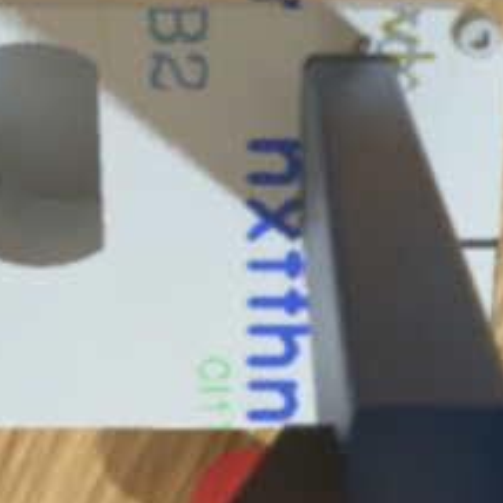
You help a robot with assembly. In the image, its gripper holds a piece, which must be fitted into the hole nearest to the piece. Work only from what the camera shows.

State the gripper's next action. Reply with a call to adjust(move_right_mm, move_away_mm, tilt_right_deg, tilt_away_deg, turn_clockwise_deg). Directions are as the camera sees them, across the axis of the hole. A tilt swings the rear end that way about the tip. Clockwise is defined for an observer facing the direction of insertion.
adjust(0.0, 0.1, 0, 0, 0)

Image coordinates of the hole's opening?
(347, 158)

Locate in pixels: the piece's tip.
(349, 168)

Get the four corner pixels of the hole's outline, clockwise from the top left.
(304, 53), (395, 53), (387, 258), (302, 257)

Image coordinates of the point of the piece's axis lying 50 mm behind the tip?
(371, 285)

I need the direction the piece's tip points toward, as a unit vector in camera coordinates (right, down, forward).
[0.01, -0.37, 0.93]

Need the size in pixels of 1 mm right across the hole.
6.3

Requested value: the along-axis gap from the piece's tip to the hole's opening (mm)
5.6 mm

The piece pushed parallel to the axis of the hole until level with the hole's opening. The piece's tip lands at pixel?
(347, 158)
